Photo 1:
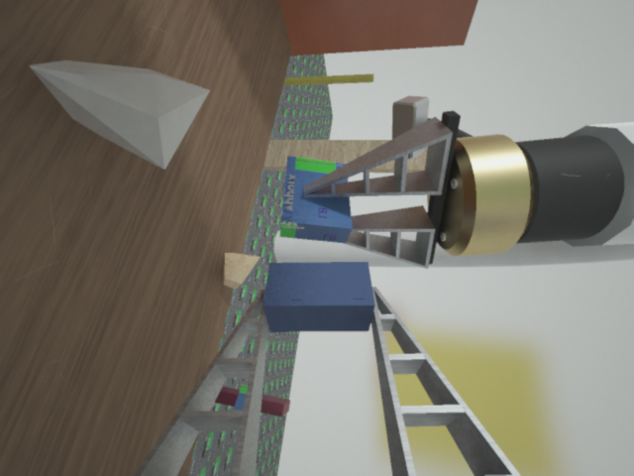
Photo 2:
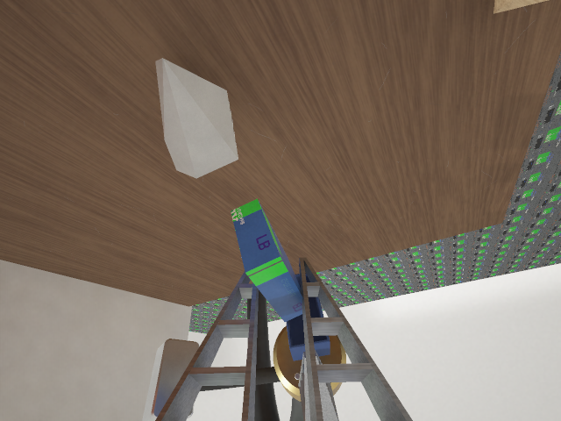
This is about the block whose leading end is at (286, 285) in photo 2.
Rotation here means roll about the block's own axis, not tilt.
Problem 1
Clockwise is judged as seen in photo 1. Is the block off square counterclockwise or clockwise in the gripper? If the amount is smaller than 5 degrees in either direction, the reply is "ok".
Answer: Clockwise
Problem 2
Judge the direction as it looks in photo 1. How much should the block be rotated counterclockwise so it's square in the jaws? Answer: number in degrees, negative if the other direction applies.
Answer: 17
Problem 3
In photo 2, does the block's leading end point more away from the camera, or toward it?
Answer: Away
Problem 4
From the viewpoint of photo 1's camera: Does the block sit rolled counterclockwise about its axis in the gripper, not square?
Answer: No
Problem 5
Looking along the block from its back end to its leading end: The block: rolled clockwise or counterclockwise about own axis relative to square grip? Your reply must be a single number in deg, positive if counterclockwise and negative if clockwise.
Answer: 17
